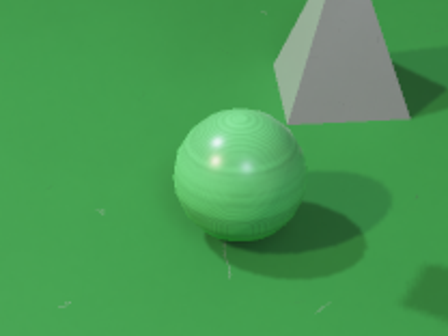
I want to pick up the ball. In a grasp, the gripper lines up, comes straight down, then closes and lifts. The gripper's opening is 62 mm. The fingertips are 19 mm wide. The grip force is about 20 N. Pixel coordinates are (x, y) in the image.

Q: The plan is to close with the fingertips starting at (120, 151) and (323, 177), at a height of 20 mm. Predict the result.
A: It's held firmly, and lifts cleanly.
